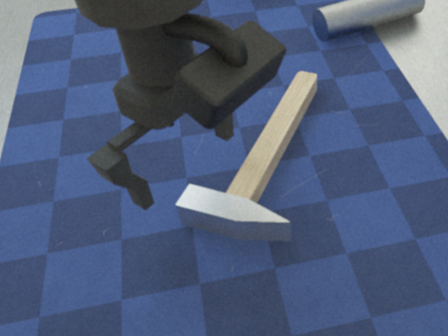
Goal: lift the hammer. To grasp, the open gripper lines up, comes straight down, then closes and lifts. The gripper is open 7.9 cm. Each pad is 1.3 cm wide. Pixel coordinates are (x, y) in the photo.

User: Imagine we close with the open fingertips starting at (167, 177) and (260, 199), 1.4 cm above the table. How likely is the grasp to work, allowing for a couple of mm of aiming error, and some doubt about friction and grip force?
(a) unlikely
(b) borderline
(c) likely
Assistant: b
